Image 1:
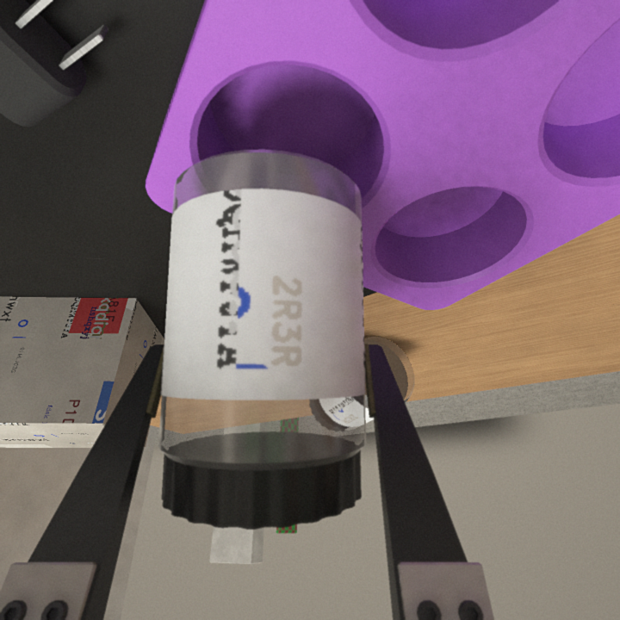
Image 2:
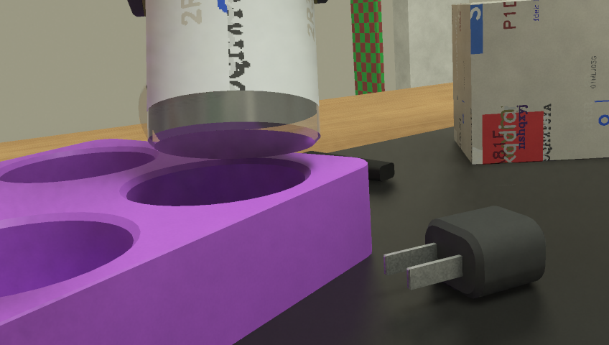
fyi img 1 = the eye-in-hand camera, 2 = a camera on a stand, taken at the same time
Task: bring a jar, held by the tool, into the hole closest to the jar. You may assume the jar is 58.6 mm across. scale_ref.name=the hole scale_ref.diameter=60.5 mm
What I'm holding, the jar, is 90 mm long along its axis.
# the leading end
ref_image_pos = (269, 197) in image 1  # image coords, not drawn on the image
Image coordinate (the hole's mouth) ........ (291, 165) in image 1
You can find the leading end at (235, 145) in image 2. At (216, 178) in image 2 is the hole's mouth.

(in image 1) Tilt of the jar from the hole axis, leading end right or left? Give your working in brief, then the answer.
Leading end at (269, 197)
50 mm back along its center line: (267, 352)
If it were straight, that would be at (259, 335)
The difference has a component of 6.9 px right
At about 3.58 px/mm, that's 6.9 / 3.58 = 1.9 mm
Its rear end leans asin(1.9 / 50) = 2° that way, so its leading end points left
So: left
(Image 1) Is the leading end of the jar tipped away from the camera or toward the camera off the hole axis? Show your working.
If it were straight, the jar would be seen about 44° from end-on
It's seen about 65° from end-on
Its rear end leans 65 - 44 = 21° away from the camera, so its leading end points toward the camera
So: toward
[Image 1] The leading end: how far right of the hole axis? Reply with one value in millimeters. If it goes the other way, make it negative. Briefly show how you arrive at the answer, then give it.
Leading end at (269, 197), hole at (291, 165)
Gap along the axis ≈ 10.1 mm
Pushed straight in, it lands at (271, 175)
Its miss has a component of 19.1 px left
Scale that way ≈ 3.02 px/mm
Offset = 19.1 / 3.02 = 6.3 mm
So: -6.3
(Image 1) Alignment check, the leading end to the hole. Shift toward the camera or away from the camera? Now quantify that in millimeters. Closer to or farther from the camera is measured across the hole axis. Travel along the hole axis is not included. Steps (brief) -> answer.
Image 1: leading end at (269, 197), hole at (291, 165)
Image 2: leading end at (235, 145), hole at (216, 178)
Let g be the gap along the axis, d the offset away from image 1's camera, and s the offset to the right in image 1
s ≈ -6.3 mm
In image 1 it looks 10.1 mm out along the axis: 0.63 g + 0.77 d + 0.03 s = 10.1
In image 2 it looks 10.5 mm out along the axis: 0.97 g + 0.22 d + 0.07 s = 10.5
Solving: g = 10.1 mm, d = 5.1 mm
So: toward, 5.1 mm
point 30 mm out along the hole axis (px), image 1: (288, 235)
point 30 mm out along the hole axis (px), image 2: (207, 90)
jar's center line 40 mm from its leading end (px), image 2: (231, 33)
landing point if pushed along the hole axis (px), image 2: (238, 174)
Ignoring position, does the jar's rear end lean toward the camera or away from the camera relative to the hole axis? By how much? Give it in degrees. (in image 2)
away, 21 degrees
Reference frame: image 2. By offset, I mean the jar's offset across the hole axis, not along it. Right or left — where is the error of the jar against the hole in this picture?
Right
